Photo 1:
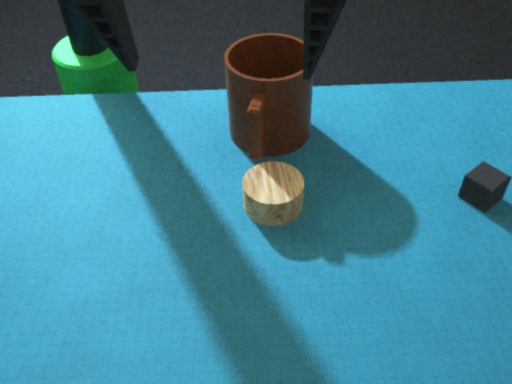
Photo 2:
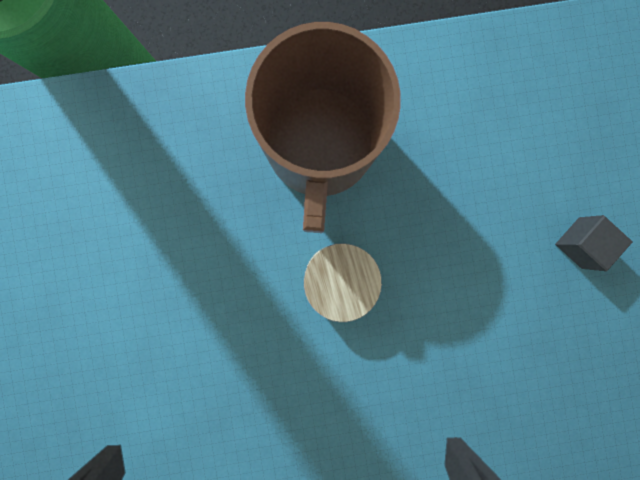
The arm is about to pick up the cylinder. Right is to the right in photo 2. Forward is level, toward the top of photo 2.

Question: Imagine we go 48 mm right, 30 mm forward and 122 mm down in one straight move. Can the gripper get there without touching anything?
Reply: Yes
